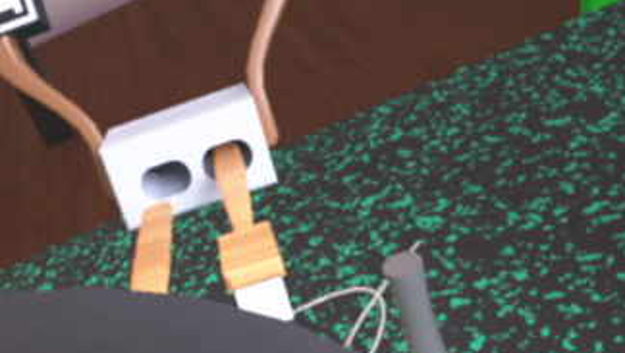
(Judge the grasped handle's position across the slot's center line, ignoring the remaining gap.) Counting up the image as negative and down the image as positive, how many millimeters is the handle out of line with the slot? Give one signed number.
+1.5 mm
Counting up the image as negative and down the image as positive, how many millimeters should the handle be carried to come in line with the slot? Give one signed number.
-1.5 mm
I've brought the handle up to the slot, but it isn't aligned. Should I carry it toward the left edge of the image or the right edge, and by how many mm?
The right edge, 1.8 mm
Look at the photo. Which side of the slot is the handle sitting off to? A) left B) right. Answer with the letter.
A
